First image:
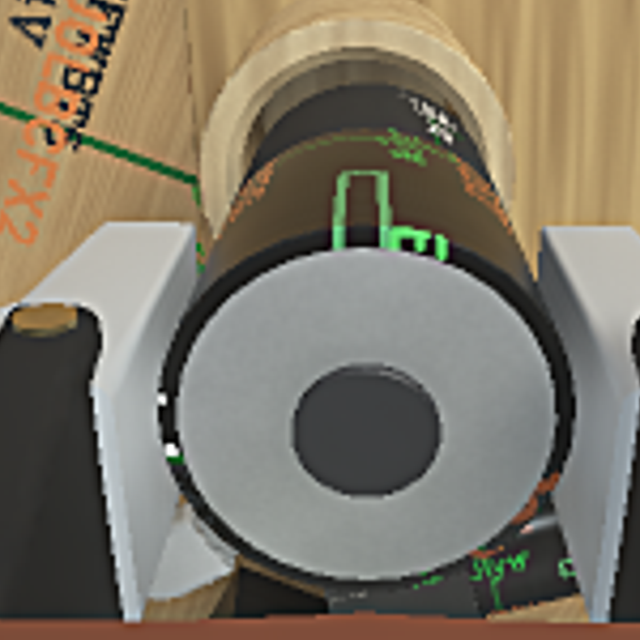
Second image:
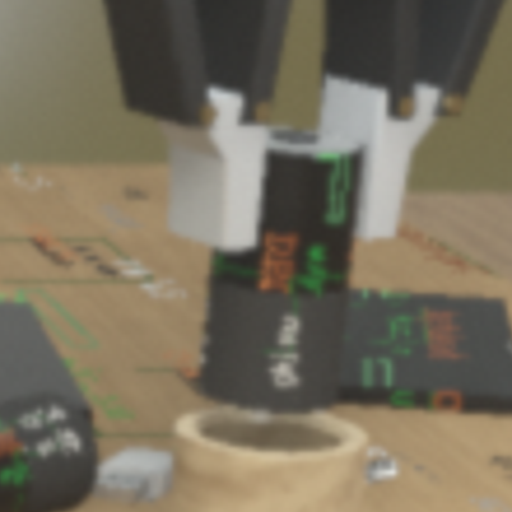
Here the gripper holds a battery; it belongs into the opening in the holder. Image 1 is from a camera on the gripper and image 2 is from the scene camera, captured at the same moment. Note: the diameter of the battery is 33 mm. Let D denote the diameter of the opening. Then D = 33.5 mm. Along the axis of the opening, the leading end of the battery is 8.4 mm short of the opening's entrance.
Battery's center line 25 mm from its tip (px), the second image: (277, 292)
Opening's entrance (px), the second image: (271, 430)
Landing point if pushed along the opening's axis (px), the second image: (264, 430)
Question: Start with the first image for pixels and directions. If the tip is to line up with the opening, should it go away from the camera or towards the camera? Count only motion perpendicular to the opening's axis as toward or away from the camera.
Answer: Towards
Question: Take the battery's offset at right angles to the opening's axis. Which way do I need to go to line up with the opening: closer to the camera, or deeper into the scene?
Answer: Closer to the camera.
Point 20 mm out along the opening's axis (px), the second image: (277, 348)
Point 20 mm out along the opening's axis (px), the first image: (359, 224)
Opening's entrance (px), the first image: (357, 177)
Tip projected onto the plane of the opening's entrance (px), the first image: (366, 185)
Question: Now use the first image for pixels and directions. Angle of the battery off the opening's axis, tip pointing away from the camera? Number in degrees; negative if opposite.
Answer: 1.5
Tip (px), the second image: (266, 395)
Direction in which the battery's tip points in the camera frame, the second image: [-0.07, 0.96, 0.29]
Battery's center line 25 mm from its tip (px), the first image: (367, 268)
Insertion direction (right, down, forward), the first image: [-0.04, -0.36, 0.93]
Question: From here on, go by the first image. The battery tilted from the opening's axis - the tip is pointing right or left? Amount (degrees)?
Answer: 1.4° right
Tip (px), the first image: (367, 203)
